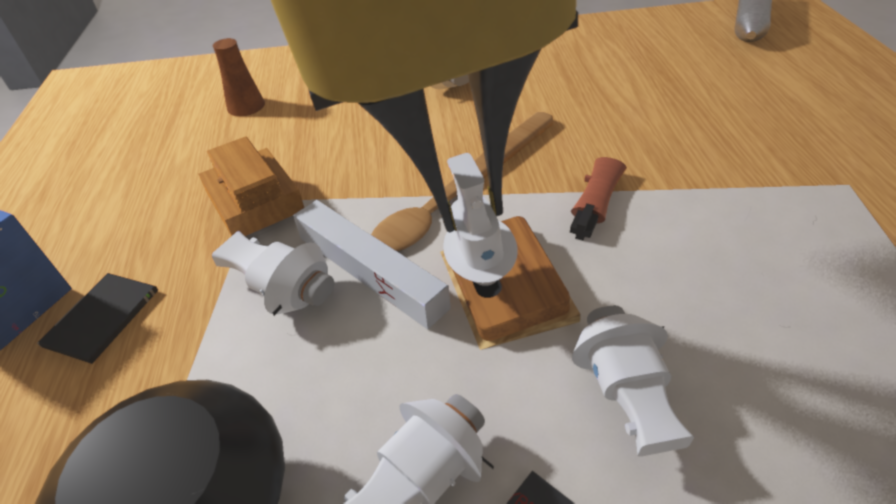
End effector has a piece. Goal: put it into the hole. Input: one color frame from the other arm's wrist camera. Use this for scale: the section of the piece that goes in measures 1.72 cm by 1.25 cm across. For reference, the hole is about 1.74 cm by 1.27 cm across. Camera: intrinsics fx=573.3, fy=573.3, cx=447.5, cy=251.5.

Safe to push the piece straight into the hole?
Yes. It's lined up and straight, so push it straight in.
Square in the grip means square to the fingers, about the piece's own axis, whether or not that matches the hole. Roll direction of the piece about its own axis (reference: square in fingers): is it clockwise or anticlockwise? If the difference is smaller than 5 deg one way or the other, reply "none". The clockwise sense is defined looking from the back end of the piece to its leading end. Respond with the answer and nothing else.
none
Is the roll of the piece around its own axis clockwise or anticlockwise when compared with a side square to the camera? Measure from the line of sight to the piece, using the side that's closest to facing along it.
anticlockwise
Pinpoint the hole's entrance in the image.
(487,284)
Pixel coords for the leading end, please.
(484,272)
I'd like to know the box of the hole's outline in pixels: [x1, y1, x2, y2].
[472, 270, 501, 298]
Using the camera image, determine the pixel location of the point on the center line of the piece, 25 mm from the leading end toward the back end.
(477,236)
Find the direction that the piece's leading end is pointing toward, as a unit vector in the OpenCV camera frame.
[0.17, 0.66, 0.73]
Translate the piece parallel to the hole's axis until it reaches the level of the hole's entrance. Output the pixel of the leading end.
(487,284)
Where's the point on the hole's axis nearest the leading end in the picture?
(484,272)
